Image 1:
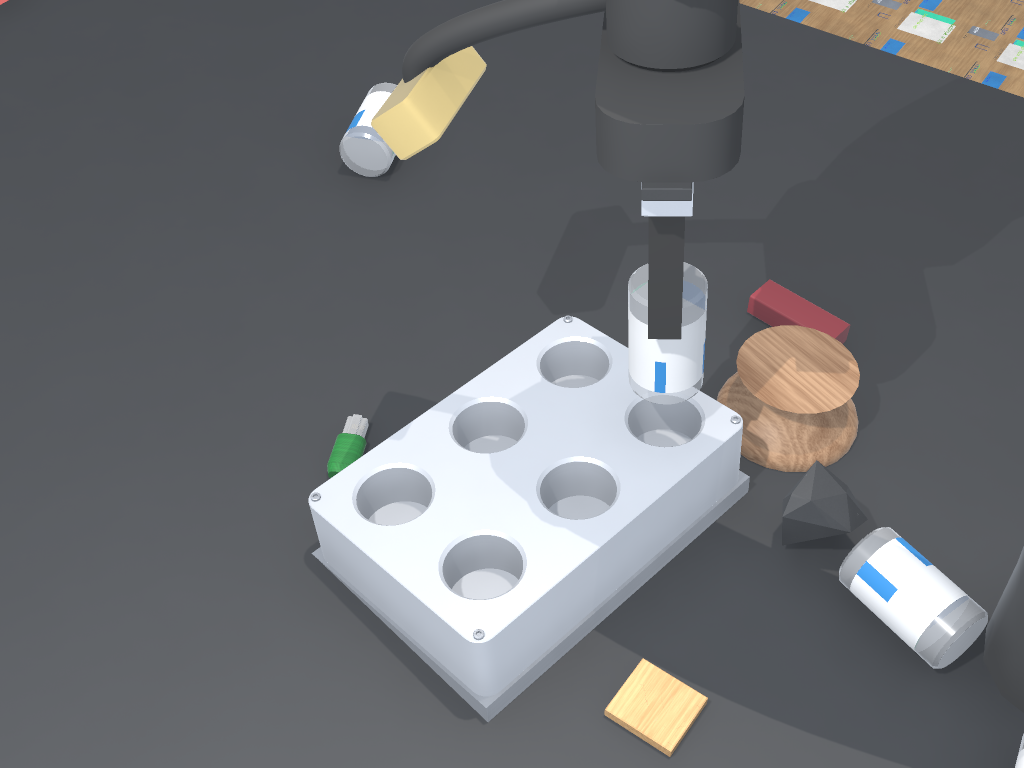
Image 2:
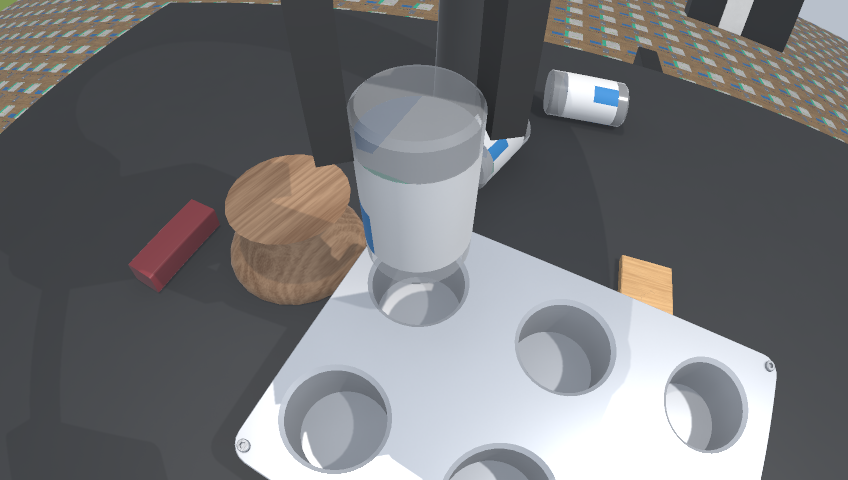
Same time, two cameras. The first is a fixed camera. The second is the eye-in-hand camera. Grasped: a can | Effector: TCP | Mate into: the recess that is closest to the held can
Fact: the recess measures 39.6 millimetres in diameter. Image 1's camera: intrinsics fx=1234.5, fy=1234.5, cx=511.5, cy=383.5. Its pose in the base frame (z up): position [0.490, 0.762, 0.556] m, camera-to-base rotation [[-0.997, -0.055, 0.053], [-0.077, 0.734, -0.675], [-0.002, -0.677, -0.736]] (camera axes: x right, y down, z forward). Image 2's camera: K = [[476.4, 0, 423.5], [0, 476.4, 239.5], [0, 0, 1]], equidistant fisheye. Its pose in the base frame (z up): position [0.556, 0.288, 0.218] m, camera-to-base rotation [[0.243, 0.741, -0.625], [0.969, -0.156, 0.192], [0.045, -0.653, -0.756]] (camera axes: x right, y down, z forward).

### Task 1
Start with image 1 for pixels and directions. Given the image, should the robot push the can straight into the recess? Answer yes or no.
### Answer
Yes. It's lined up and straight, so guide it straight in.
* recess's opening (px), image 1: (664, 418)
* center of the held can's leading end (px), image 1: (665, 381)
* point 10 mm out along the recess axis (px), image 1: (665, 404)
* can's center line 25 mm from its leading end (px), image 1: (666, 345)
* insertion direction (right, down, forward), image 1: [0.07, 0.72, 0.69]
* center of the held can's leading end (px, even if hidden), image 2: (418, 243)
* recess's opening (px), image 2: (418, 280)
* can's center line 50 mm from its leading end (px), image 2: (417, 144)
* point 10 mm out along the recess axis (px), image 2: (418, 268)
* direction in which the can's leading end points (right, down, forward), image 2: [0.00, 0.59, 0.81]
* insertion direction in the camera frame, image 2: [0.00, 0.59, 0.81]
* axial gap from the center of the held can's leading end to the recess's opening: 27.5 mm
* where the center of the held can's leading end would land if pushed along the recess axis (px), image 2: (419, 280)
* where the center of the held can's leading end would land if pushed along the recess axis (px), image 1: (664, 418)
